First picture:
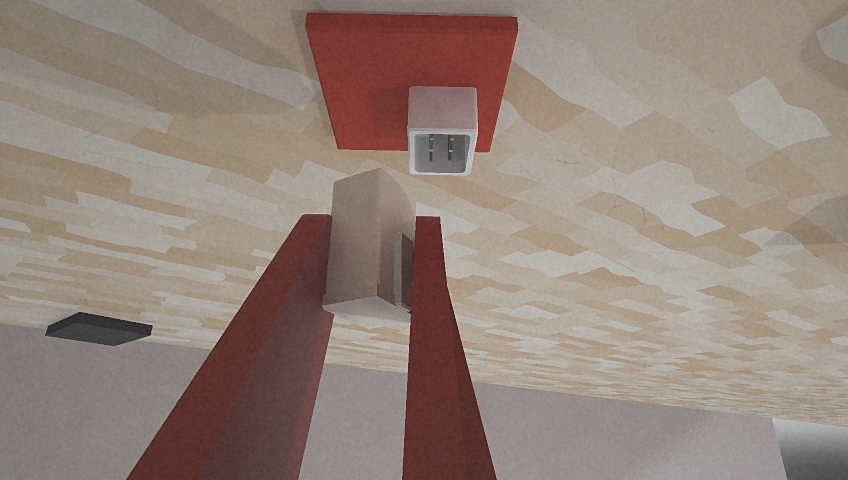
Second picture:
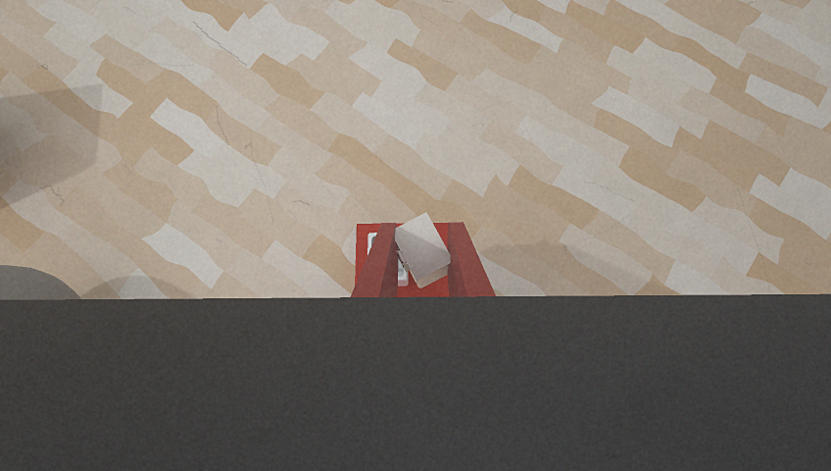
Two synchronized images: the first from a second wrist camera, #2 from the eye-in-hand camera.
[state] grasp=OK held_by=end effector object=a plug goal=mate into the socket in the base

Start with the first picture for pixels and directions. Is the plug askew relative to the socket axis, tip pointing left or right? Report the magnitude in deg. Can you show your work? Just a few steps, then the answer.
Tip at (376, 191)
20 mm back along its center line: (373, 289)
If it were straight, that would be at (369, 290)
The difference has a component of 3.4 px right
At about 5.67 px/mm, that's 3.4 / 5.67 = 0.6 mm
Its back end leans asin(0.6 / 20) = 2° that way, so its tip points left
Answer: left, 2 degrees

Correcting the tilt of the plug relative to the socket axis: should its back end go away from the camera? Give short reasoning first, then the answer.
If it were straight, the plug would be seen about 61° from end-on
It's seen about 59° from end-on
Its back end leans 61 - 59 = 2° toward the camera, so its tip points away from the camera
Answer: yes

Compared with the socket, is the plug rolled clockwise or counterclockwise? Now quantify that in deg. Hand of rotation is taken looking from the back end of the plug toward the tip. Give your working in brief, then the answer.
Across its tip, its midline runs from (352, 198) to (400, 184)
Matched to the socket, that would run from (348, 191) to (404, 191)
So it's rolled about 27° counterclockwise
Answer: counterclockwise, 27 degrees

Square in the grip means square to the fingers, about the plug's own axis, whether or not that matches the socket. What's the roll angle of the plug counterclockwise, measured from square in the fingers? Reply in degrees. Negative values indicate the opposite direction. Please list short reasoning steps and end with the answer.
Across its tip, its midline runs from (352, 198) to (400, 184)
Square in the fingers, that would run from (348, 191) to (404, 191)
So it's rolled about 27° counterclockwise
Answer: 27

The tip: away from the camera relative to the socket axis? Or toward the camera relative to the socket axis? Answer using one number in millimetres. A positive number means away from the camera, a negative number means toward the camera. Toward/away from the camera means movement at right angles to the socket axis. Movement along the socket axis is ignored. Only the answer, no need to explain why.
-4.5

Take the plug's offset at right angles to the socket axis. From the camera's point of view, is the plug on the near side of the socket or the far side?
The near side.
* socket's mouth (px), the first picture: (441, 154)
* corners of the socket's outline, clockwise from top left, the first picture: (414, 133), (471, 134), (464, 173), (414, 172)
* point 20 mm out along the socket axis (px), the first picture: (440, 240)
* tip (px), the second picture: (424, 262)
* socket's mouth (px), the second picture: (387, 256)
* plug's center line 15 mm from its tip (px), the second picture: (422, 252)
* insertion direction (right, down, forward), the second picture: [0.02, 0.27, 0.96]
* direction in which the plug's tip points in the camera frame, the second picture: [0.05, 0.23, 0.97]
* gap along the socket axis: 12.0 mm
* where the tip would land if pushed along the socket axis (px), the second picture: (424, 269)
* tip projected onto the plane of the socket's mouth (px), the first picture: (379, 140)
